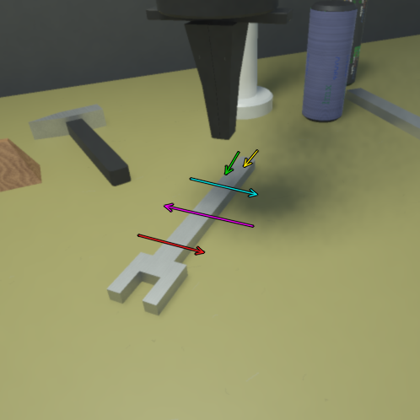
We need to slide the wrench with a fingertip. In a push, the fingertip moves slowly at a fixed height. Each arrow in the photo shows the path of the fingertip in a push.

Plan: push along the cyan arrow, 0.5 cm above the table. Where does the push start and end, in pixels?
From (190, 178) to (256, 194)

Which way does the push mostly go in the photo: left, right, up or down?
right

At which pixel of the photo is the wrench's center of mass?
(198, 222)

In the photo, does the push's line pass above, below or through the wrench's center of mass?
Above it

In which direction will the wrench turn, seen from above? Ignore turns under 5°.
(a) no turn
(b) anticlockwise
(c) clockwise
c
